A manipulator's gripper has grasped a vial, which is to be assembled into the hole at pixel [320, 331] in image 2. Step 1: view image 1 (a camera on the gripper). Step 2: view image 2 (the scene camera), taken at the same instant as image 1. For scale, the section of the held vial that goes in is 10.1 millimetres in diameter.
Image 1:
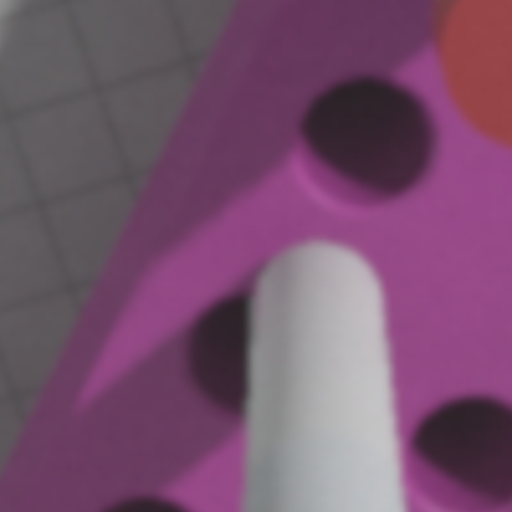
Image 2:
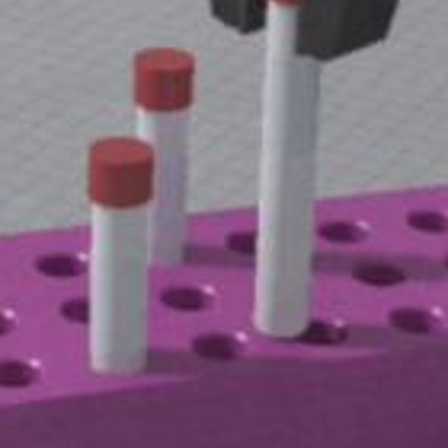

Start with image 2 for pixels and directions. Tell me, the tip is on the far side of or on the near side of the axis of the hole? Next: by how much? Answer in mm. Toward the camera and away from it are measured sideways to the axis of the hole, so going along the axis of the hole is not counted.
Near side, 0.5 mm
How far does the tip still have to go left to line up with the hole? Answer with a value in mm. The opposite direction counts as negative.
-7.6
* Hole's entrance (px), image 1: (252, 358)
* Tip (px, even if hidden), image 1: (317, 299)
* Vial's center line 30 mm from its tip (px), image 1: (321, 452)
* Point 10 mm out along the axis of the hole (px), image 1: (250, 406)
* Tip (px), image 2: (281, 326)
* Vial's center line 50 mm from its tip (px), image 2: (292, 86)
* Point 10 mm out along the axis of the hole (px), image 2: (322, 285)
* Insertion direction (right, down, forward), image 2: [-0.04, 0.91, 0.41]
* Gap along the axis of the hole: 1.0 mm
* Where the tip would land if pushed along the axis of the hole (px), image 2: (280, 330)
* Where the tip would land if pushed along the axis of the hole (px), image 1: (317, 294)
